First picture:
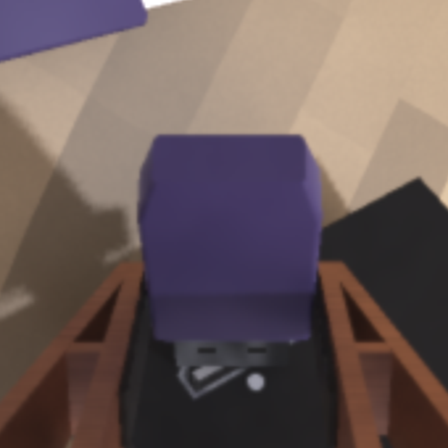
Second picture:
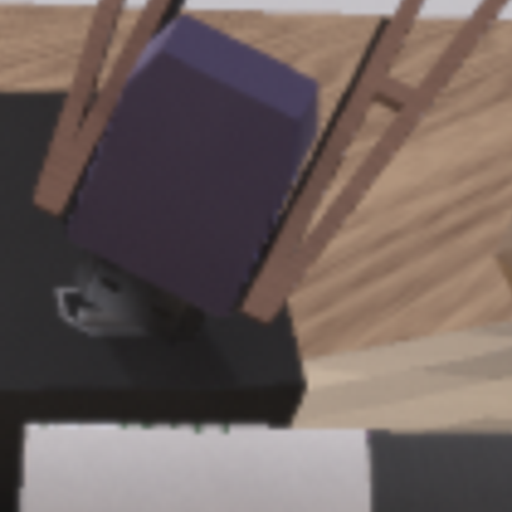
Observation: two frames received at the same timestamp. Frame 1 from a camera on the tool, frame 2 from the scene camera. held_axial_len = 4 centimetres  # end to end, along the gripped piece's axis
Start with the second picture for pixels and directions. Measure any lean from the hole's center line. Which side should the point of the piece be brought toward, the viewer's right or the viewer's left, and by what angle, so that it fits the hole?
The viewer's right, 2°

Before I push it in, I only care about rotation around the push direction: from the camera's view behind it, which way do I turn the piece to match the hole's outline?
Counterclockwise

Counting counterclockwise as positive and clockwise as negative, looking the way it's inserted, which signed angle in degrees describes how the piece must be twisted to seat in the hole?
33°
